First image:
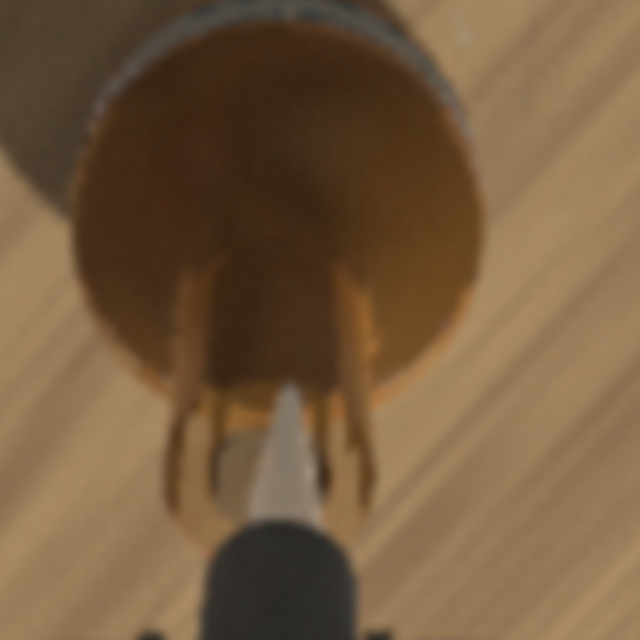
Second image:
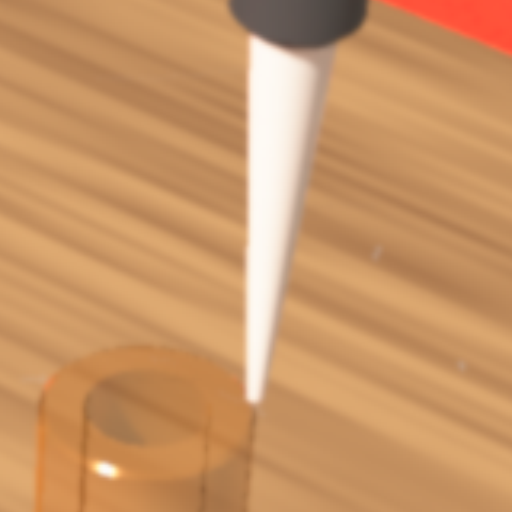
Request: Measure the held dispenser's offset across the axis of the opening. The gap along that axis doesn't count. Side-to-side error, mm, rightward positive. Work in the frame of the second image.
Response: 7.5 mm

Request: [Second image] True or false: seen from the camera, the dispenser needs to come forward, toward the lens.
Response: False
